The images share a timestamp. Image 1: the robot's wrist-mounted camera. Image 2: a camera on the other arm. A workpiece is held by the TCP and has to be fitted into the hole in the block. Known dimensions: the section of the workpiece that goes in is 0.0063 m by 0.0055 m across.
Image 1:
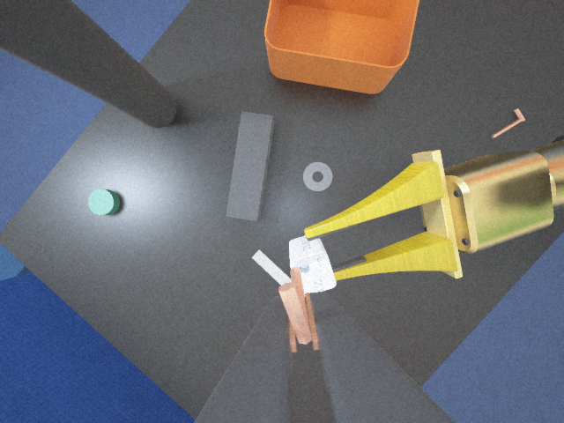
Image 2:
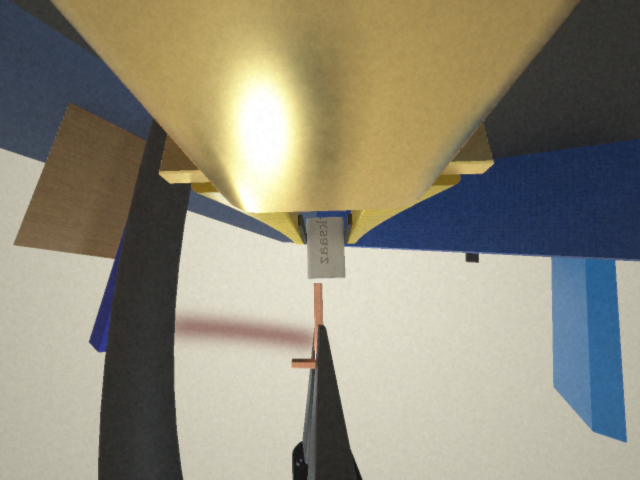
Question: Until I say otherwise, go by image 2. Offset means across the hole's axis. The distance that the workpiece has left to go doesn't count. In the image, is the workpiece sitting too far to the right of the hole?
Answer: No

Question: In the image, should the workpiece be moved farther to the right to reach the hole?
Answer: Yes

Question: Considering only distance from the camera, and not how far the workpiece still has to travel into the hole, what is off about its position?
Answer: It is too far from the camera

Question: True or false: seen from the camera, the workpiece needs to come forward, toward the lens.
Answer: True
